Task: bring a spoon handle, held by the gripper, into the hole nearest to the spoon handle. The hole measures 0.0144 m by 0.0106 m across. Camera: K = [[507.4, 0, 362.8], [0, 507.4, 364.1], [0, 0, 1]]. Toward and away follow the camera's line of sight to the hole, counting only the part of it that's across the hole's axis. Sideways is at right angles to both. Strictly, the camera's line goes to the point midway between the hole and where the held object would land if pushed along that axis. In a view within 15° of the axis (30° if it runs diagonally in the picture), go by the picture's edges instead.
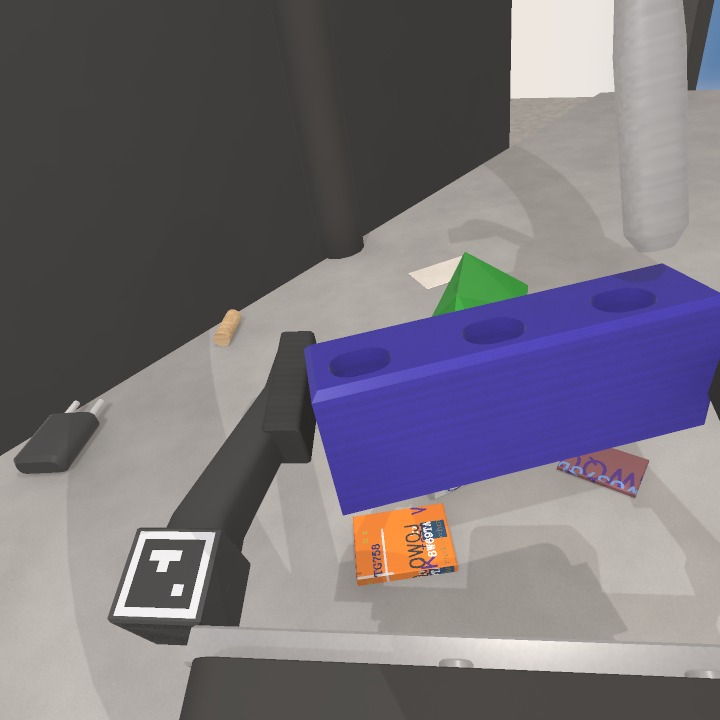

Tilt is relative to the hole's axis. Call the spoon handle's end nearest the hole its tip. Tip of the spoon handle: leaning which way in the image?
Right
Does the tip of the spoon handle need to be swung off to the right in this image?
No.
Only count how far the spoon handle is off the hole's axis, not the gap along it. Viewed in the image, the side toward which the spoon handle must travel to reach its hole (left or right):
Left
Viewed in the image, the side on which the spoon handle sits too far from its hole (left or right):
Right
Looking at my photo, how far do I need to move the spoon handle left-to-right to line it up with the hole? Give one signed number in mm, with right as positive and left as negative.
-5.2 mm
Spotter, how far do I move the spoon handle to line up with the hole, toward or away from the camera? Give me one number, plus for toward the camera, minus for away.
+3.9 mm
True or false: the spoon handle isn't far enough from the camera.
False
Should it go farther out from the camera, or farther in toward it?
Farther in toward the camera, 3.9 mm.
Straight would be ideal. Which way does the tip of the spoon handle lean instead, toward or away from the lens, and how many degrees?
Toward the lens, 7°
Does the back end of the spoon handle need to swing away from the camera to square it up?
No
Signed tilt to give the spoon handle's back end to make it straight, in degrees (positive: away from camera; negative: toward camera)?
-7°
